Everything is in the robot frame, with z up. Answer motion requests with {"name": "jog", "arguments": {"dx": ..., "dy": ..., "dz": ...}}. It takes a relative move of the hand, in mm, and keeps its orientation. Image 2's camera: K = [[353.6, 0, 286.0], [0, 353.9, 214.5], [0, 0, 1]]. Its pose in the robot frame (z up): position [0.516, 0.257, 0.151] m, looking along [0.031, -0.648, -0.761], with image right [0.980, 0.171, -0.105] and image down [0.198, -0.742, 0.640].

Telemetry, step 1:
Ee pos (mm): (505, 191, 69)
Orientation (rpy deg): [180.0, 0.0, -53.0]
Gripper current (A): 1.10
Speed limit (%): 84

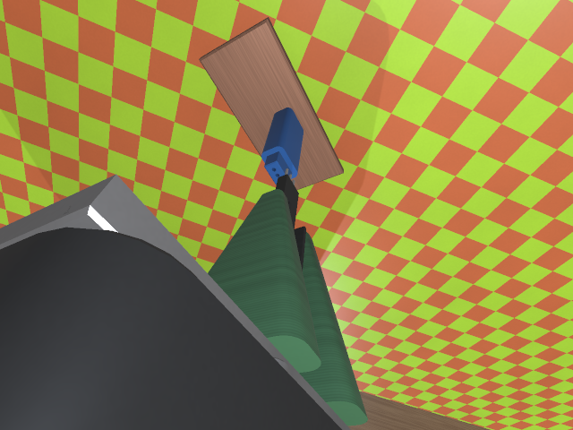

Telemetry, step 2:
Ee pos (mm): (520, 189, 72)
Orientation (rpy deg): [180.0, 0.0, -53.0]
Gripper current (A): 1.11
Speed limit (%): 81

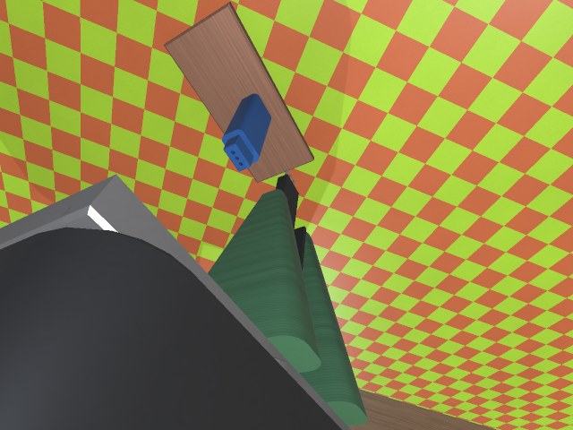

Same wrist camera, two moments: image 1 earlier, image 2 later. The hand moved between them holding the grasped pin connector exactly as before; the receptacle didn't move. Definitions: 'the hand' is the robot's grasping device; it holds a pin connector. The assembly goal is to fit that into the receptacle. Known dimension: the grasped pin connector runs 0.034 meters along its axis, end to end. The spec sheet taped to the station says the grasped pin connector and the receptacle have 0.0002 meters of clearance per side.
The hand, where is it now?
(520, 189, 72)

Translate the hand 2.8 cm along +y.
{"name": "jog", "arguments": {"dx": 0, "dy": 28, "dz": 0}}

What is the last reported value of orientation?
[180.0, 0.0, -53.0]
